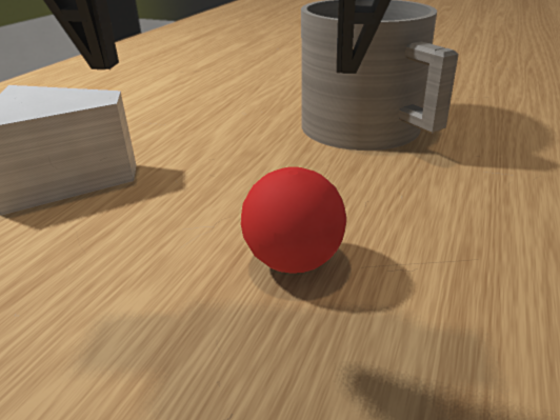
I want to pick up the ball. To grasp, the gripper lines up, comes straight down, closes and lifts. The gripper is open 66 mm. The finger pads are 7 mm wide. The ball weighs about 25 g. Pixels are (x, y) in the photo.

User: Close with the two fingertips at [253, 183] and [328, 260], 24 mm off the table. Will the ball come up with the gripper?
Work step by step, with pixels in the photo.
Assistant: Way in: clear.
The fingers overlap it by 19 mm from their tips.
Width at the pads: 42 mm
Once gripped, the pads press on it about 10° from head-on.
Weight: about 25 g
Center of mass: [293, 220], 3 mm horizontally from the middle of where it's gripped
The pads can hold that.
Answer: Yes.
